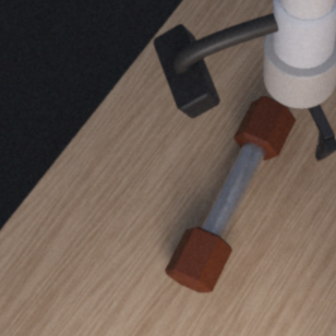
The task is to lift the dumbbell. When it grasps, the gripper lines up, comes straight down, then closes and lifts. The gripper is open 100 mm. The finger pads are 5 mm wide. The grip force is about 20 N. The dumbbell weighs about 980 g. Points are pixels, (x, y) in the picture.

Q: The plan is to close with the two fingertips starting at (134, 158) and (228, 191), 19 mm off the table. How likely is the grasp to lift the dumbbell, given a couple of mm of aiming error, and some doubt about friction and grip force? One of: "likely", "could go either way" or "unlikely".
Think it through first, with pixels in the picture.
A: Way in: a finger hits the dumbbell at (230, 191).
Answer: unlikely
